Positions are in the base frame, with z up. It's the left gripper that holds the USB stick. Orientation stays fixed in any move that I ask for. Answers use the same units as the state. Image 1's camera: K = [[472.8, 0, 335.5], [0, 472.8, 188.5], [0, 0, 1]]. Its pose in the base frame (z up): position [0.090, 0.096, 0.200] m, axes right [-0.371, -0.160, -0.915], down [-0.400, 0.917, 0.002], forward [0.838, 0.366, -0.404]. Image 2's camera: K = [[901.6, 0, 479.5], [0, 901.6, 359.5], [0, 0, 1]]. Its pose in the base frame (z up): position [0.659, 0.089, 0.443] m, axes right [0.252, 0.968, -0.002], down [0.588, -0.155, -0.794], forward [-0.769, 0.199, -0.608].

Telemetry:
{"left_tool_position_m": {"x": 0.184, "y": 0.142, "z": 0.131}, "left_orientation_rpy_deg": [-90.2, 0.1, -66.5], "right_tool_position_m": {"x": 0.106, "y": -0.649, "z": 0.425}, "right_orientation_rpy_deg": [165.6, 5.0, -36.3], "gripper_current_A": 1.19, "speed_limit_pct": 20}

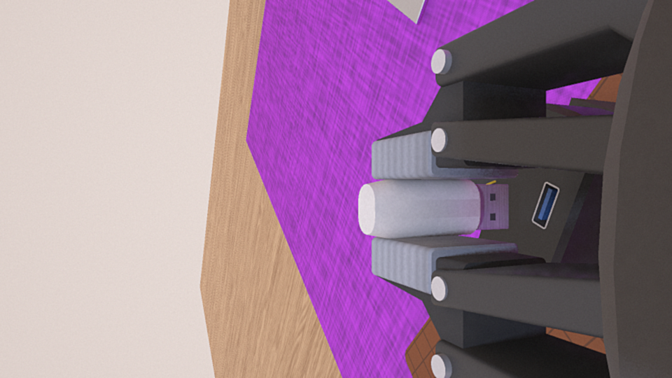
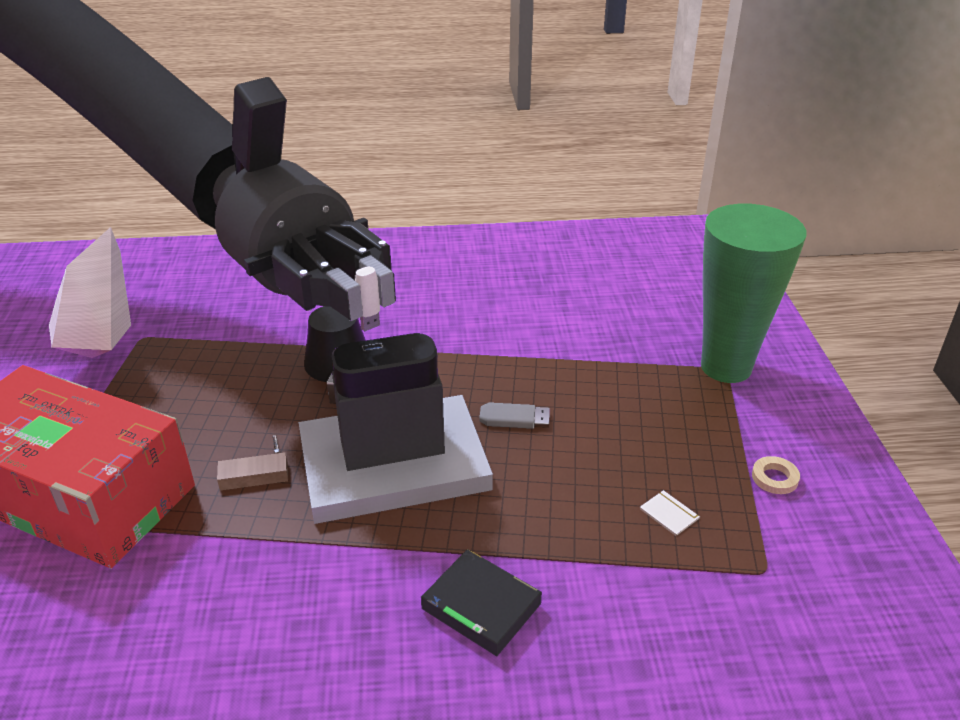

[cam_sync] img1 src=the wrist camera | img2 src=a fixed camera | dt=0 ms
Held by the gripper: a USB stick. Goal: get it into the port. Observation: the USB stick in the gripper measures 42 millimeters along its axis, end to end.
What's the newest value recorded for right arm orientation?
[165.6, 5.0, -36.3]
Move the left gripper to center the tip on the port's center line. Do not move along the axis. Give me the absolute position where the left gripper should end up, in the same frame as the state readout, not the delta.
{"x": 0.184, "y": 0.142, "z": 0.131}
